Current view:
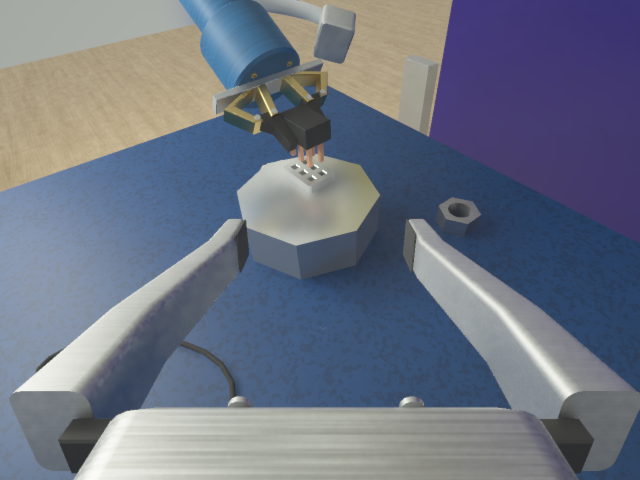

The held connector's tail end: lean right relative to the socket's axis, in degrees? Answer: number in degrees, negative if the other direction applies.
0

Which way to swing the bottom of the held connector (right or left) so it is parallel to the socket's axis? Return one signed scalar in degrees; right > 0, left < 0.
0

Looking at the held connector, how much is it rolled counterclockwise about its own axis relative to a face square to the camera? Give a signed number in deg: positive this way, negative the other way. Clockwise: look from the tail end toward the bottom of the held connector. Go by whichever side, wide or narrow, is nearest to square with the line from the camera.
+35

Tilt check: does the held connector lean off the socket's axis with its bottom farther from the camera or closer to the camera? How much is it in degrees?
0°

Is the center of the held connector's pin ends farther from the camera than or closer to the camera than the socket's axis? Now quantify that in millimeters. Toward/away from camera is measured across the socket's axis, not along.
0 mm

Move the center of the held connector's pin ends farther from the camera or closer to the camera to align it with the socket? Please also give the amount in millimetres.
0 mm
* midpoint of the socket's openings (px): [308, 169]
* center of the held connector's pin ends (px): [307, 157]
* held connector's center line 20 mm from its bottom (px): [305, 137]
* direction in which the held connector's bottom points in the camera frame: [0.04, 0.70, 0.71]
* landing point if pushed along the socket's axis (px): [308, 170]
